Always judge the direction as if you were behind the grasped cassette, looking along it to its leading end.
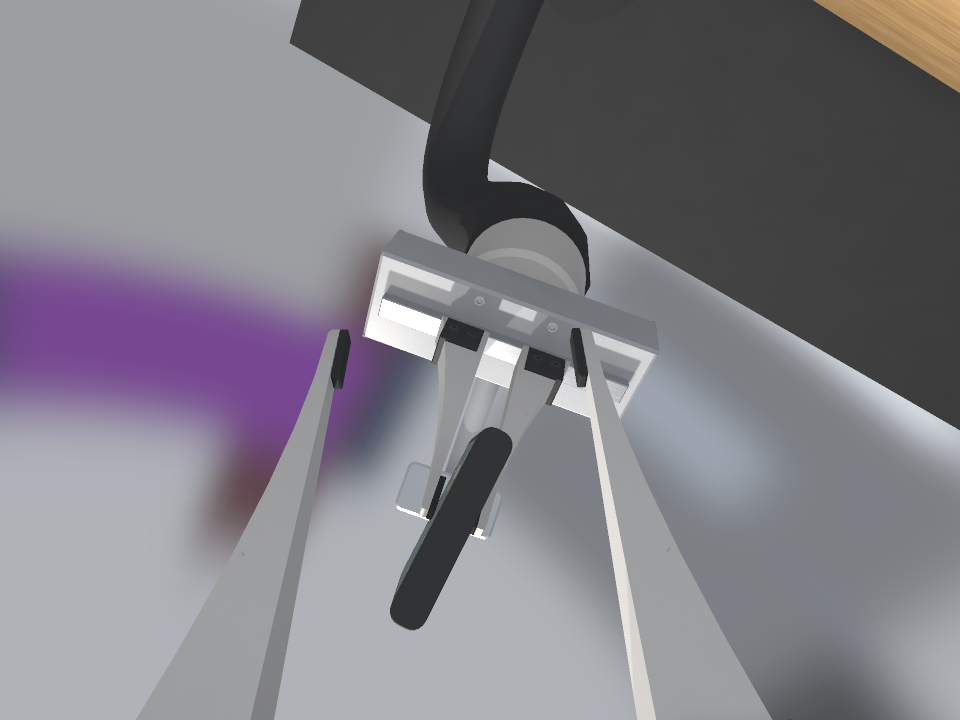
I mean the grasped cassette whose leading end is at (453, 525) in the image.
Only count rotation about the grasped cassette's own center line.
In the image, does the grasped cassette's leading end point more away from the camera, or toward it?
Toward
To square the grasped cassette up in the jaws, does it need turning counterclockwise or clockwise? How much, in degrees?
Clockwise, 8°
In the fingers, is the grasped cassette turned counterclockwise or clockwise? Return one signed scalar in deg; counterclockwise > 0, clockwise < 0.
8
